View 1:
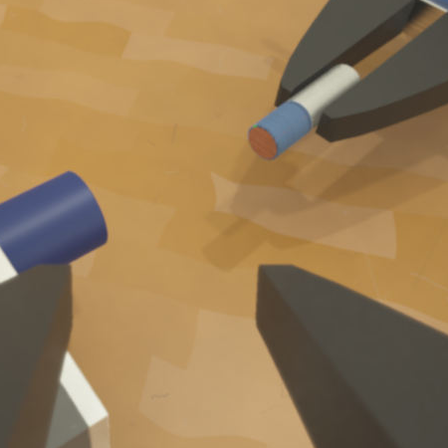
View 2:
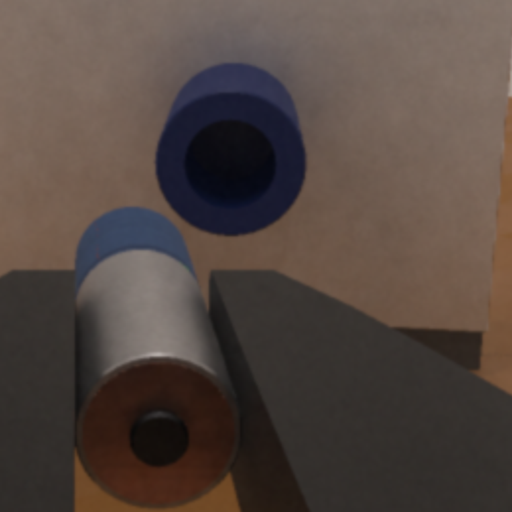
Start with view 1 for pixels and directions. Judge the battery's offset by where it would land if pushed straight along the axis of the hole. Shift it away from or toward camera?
Away

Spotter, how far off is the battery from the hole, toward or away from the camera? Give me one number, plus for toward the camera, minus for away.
+8.0 mm

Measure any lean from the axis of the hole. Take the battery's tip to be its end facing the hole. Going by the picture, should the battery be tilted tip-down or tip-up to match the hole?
tip-up

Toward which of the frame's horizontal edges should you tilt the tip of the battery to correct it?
Toward the top edge

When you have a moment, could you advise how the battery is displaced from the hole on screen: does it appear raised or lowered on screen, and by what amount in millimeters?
Lowered, 8.2 mm

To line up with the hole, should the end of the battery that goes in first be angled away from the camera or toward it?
away

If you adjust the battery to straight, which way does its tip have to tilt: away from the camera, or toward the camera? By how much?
Away from the camera, 4 degrees
